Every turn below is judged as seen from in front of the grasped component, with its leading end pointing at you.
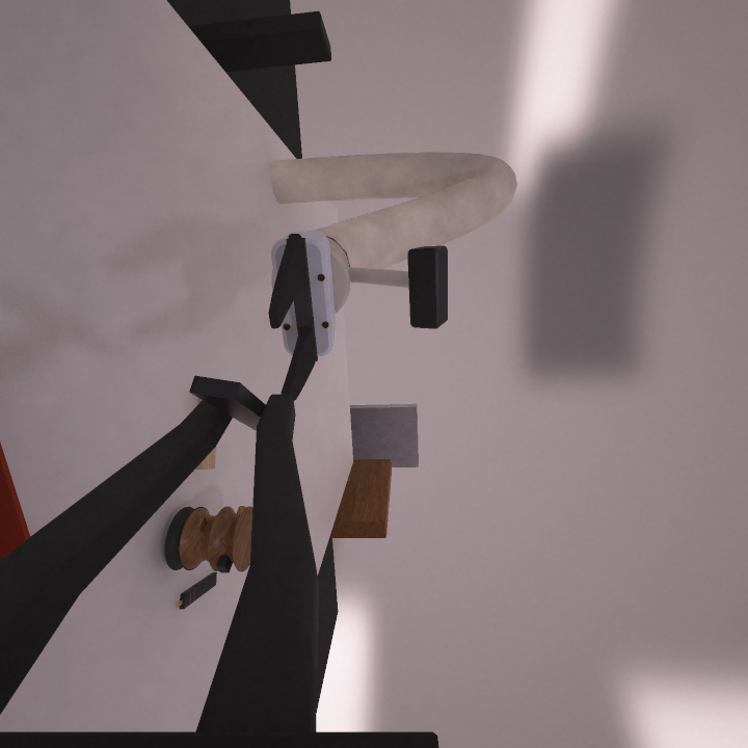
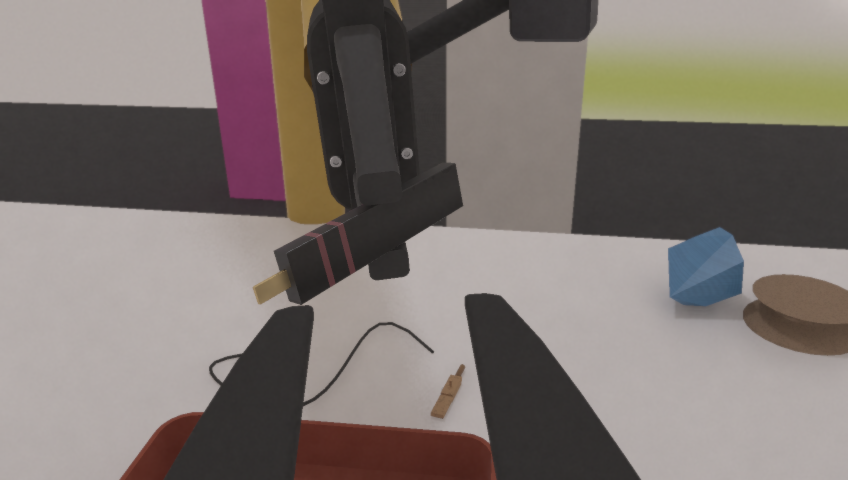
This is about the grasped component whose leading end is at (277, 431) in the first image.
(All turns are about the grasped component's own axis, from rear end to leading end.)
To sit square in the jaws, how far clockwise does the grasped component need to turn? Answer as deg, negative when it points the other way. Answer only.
9.1
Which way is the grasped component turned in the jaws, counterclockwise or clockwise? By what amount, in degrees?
counterclockwise, 9.1°
